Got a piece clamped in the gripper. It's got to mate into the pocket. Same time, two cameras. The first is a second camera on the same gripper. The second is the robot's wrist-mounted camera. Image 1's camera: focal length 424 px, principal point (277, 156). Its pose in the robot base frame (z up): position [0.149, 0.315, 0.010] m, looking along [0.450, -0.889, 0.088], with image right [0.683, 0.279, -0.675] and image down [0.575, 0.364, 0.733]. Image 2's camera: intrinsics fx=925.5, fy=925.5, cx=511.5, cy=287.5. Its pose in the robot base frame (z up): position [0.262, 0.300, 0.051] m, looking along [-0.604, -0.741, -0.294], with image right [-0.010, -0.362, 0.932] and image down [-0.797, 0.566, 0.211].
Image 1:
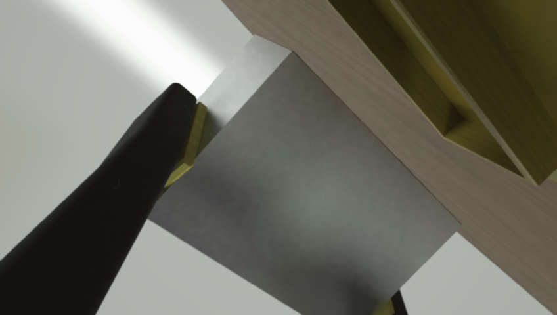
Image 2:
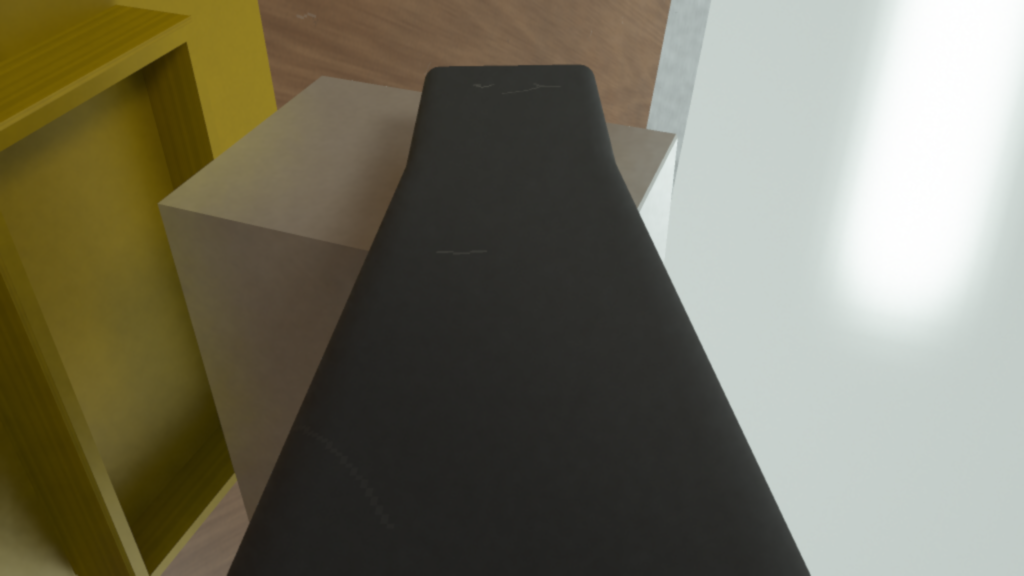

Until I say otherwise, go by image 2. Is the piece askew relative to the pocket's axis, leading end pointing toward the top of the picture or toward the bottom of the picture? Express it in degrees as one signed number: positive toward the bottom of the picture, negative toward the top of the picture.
0
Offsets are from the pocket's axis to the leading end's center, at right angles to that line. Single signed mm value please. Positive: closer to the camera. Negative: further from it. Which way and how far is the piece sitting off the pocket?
-1.1
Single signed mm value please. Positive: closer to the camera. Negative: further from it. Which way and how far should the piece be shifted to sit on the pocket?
1.1
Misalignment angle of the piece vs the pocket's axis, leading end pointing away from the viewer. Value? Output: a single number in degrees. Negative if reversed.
0
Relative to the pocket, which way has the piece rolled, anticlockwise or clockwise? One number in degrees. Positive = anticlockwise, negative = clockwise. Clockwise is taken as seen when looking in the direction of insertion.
0
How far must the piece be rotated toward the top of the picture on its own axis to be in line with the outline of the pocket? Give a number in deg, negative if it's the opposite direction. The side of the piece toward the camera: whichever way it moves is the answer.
0
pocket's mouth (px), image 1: (416, 77)
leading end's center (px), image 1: (360, 130)
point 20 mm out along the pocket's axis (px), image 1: (348, 149)
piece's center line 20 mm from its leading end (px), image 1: (294, 199)
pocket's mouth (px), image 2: (166, 327)
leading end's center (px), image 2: (293, 358)
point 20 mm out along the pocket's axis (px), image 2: (326, 370)
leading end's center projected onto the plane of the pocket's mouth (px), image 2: (173, 326)
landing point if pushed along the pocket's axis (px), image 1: (412, 74)
